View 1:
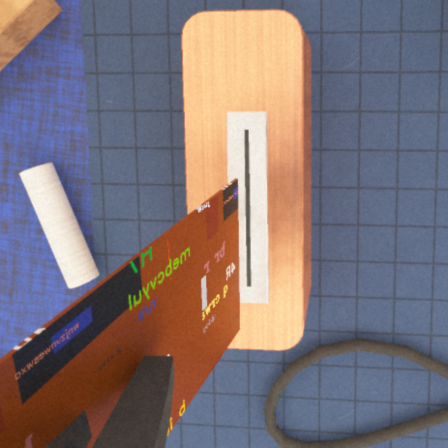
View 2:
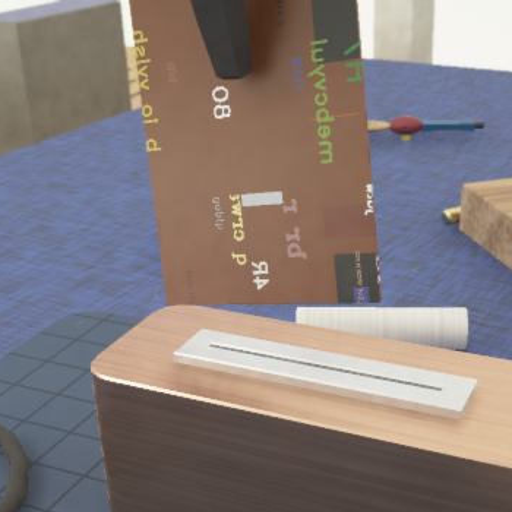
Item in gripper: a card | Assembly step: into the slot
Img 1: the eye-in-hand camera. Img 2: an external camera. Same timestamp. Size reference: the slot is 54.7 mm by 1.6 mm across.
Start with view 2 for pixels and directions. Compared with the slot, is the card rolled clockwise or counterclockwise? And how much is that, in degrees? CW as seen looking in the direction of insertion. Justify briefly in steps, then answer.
Across its tip, its midline runs from (172, 305) to (374, 302)
Matched to the slot, that would run from (168, 306) to (378, 301)
So it's rolled about 4° clockwise
=> Clockwise, 4°

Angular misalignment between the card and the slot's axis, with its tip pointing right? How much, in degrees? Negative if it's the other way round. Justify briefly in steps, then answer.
Tip at (267, 303)
30 mm back along its center line: (252, 164)
If it were straight, that would be at (262, 170)
The difference has a component of 10.5 px left
At about 4.81 px/mm, that's 10.5 / 4.81 = 2.2 mm
Its back end leans asin(2.2 / 30) = 4° that way, so its tip points right
=> 4

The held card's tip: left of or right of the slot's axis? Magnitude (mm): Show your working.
Tip at (267, 303), slot at (320, 365)
Gap along the axis ≈ 12.3 mm
Pushed straight in, it lands at (269, 353)
Its miss has a component of 50.4 px left
Scale that way ≈ 4.51 px/mm
Offset = 50.4 / 4.51 = 11.2 mm
=> Left, 11.2 mm

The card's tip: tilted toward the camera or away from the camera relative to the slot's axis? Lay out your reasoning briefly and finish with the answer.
If it were straight, the card would be seen about 65° from end-on
It's seen about 81° from end-on
Its back end leans 81 - 65 = 16° away from the camera, so its tip points toward the camera
=> Toward

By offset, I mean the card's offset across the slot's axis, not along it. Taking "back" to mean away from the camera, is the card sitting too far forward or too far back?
too far back

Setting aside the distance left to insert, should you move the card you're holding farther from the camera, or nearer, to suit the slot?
Nearer

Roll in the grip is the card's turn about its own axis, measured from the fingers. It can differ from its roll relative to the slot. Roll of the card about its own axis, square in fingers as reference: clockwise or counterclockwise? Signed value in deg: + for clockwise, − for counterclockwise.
2
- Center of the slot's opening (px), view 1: (247, 210)
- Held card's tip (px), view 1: (238, 257)
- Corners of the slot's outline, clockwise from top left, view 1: (243, 131), (248, 132), (250, 285), (246, 285)
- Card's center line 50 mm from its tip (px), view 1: (142, 366)
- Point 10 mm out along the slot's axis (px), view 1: (241, 217)
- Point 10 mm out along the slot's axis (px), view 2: (319, 324)
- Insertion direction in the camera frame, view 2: [0.03, 0.88, 0.47]
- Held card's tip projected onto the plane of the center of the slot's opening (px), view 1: (246, 245)

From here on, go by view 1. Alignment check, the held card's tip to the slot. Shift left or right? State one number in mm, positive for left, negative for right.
-0.7

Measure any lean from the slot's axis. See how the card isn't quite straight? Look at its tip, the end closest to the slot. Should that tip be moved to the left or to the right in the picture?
Left
